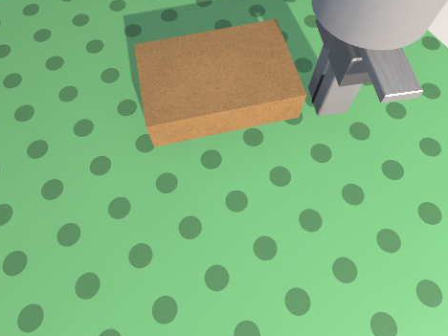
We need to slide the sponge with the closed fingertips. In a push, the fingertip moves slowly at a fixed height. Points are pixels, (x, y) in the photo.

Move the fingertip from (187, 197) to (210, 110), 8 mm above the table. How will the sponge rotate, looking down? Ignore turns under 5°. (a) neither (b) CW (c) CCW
a
